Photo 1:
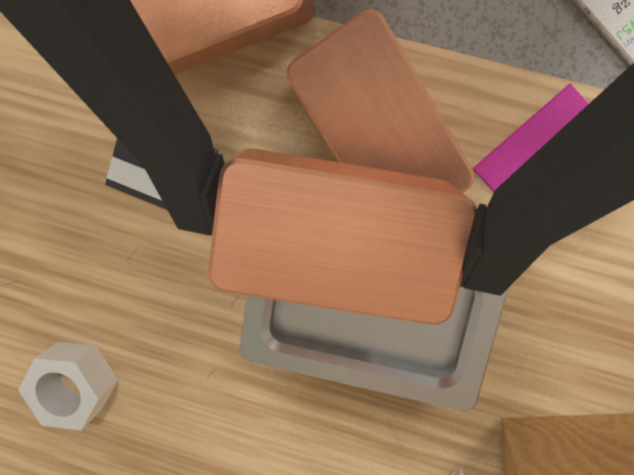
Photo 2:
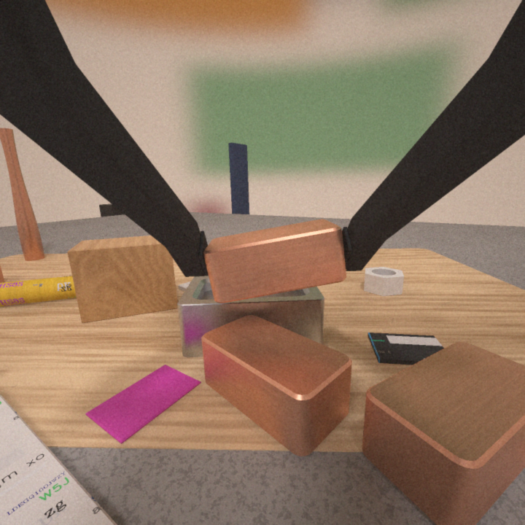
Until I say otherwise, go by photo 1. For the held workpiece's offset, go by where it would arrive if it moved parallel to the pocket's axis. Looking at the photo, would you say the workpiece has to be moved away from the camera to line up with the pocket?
Yes
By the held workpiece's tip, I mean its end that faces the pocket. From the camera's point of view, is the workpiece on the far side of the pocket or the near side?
The near side
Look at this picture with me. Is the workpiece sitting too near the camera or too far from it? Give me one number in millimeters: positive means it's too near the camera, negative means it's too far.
+25 mm
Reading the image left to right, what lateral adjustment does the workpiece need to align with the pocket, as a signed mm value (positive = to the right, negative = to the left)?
+14 mm
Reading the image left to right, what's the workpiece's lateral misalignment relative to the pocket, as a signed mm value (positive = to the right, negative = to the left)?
-14 mm
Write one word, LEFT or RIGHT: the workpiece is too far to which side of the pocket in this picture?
LEFT
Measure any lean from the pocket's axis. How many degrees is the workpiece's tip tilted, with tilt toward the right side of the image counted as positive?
-8°
